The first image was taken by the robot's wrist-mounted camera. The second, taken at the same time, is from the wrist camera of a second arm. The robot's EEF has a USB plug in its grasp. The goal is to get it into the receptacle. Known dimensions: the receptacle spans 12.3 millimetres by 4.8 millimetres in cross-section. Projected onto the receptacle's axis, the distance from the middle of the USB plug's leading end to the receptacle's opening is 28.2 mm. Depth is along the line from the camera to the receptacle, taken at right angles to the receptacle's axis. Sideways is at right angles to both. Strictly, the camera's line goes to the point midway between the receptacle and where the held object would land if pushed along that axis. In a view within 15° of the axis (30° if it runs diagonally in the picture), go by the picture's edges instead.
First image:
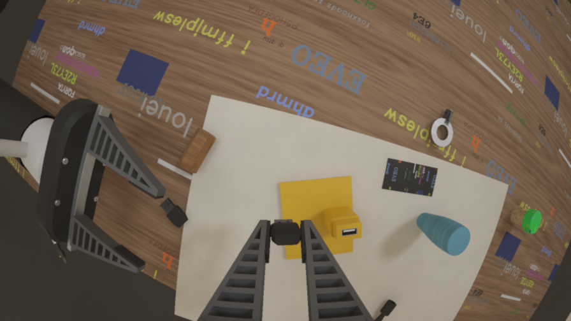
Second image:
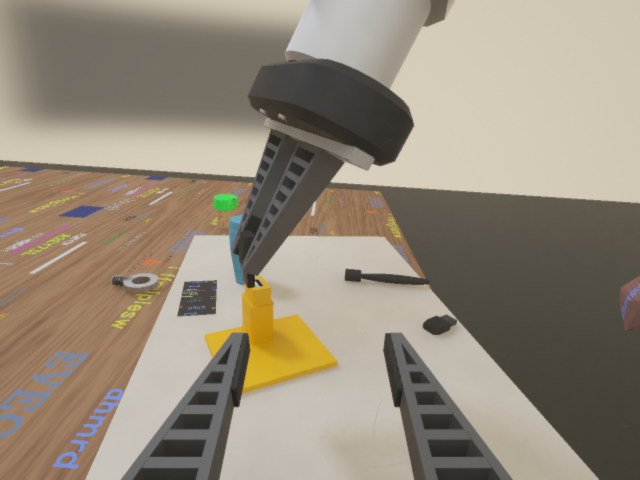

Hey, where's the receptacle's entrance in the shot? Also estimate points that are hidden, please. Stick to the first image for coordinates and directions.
(349, 231)
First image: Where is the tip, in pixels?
(283, 222)
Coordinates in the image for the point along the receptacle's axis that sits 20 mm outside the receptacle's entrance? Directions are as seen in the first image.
(356, 241)
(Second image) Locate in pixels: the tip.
(249, 284)
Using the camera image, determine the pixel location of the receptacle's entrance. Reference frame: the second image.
(257, 283)
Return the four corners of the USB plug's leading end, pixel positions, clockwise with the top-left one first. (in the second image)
(243, 280), (250, 279), (255, 287), (247, 288)
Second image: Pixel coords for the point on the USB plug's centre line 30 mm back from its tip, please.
(247, 235)
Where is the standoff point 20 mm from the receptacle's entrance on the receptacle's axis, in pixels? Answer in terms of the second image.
(258, 258)
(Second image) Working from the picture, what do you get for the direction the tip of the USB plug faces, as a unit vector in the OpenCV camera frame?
[-0.03, 0.96, 0.29]
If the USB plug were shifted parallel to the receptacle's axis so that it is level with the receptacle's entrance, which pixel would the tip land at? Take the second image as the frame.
(249, 325)
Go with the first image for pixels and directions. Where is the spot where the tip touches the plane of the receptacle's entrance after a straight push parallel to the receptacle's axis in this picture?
(282, 210)
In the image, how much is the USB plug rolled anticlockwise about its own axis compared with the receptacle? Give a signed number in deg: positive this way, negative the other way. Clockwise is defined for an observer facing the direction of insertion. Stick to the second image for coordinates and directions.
-5
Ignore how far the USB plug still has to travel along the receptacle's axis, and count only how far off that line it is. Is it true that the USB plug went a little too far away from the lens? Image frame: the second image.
No
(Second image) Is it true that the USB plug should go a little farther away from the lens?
Yes
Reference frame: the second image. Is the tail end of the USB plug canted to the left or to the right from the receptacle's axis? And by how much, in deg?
left, 1 degree
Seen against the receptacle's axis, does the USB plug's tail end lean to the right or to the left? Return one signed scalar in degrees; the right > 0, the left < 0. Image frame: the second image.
-1
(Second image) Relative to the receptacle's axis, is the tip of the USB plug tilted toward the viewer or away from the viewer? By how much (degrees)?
toward, 3 degrees
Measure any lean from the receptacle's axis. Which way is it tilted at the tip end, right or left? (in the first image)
left
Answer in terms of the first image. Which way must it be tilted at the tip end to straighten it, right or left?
right
